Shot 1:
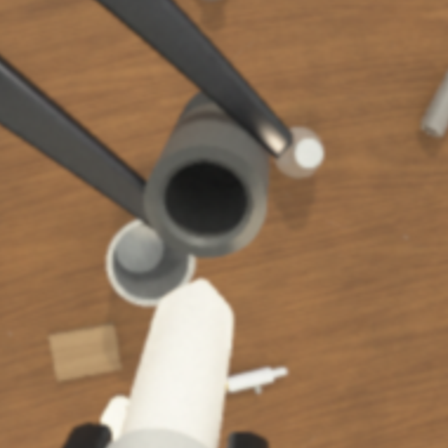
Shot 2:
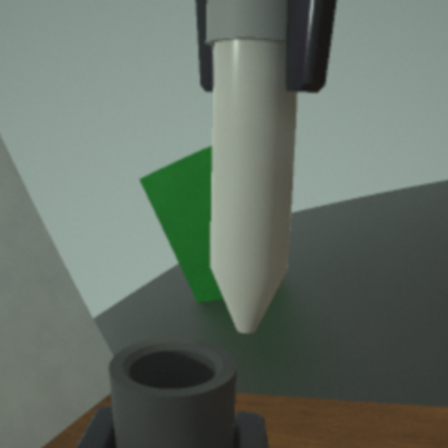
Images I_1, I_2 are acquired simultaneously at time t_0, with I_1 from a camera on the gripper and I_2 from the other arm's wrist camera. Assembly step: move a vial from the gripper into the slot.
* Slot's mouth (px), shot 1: (204, 203)
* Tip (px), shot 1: (201, 287)
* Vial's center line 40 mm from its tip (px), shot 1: (173, 419)
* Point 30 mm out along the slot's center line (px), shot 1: (183, 280)
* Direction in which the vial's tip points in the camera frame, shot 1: [0.06, -0.61, 0.79]
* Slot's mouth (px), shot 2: (172, 363)
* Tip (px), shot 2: (246, 329)
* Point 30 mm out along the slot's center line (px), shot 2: (170, 192)
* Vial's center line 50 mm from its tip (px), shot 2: (256, 56)
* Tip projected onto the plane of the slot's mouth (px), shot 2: (245, 342)
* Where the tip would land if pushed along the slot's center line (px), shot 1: (203, 281)

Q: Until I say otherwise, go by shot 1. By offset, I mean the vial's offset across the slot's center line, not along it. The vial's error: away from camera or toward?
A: Away from the camera.

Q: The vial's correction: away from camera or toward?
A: Toward the camera.
